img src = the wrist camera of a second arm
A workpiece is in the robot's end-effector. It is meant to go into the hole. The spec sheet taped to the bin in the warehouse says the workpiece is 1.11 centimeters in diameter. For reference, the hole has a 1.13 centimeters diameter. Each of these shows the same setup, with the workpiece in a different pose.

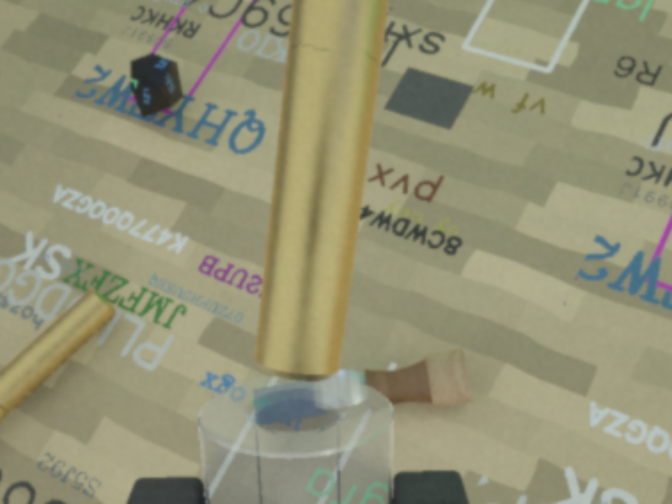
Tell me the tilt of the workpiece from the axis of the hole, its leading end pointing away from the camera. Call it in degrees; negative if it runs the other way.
-10

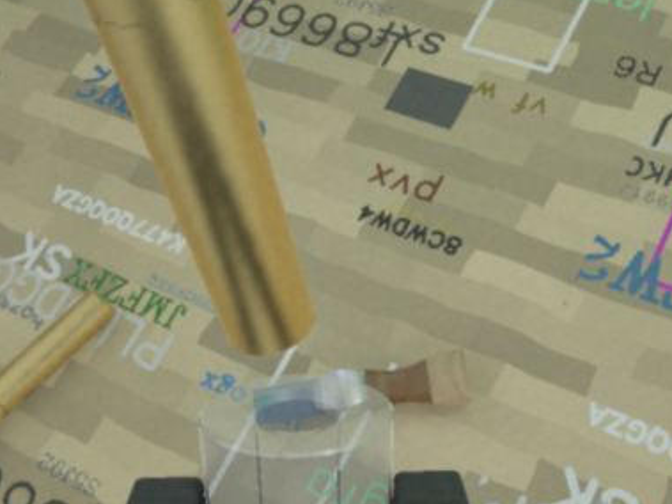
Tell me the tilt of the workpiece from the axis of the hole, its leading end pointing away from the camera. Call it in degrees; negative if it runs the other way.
21

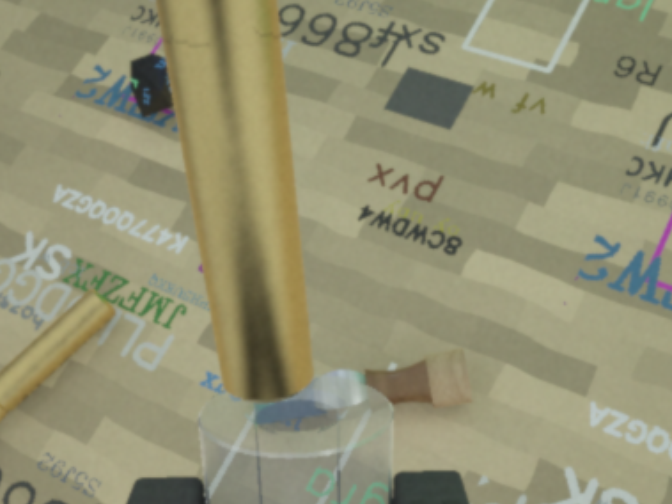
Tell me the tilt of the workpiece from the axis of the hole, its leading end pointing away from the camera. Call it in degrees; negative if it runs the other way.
7

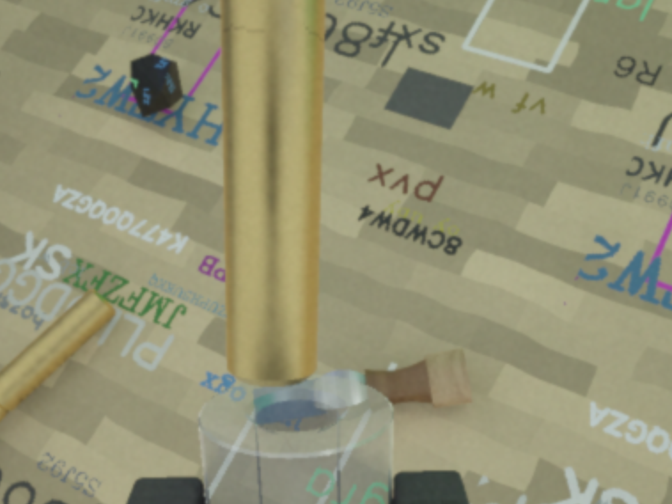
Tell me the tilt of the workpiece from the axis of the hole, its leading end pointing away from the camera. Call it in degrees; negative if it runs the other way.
-5

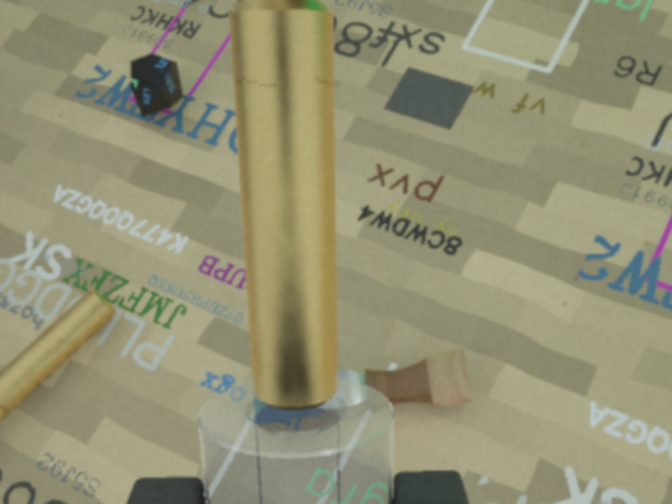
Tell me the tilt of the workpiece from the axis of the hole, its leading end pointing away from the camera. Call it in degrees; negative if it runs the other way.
0

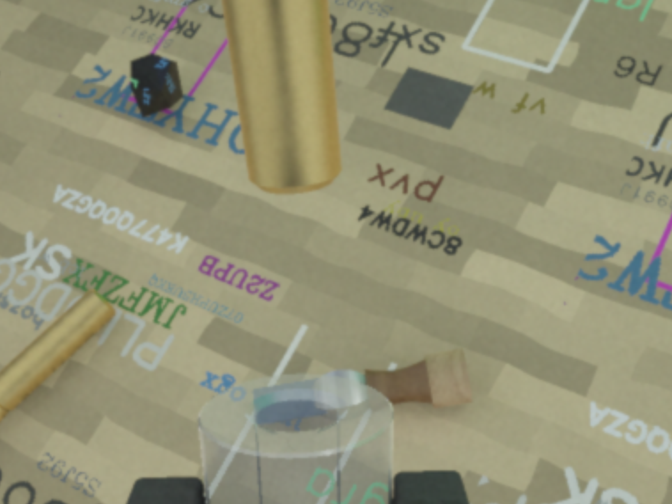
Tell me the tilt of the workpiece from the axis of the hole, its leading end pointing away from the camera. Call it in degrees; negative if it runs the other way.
9

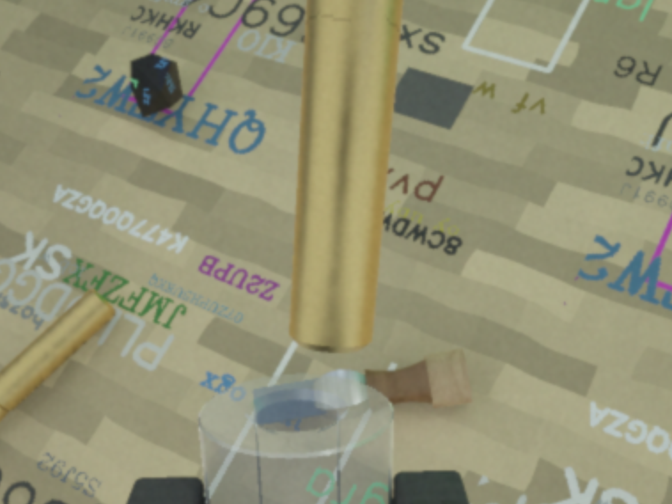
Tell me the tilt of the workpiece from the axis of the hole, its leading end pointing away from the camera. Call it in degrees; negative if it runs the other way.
-5

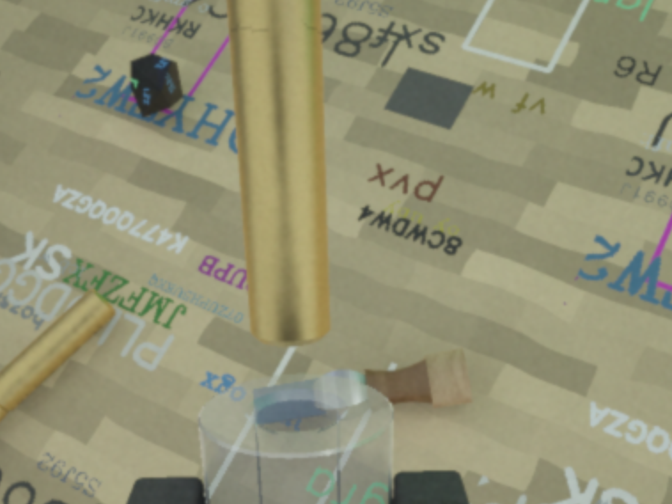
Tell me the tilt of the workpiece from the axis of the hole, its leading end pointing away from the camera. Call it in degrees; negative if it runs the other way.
-2
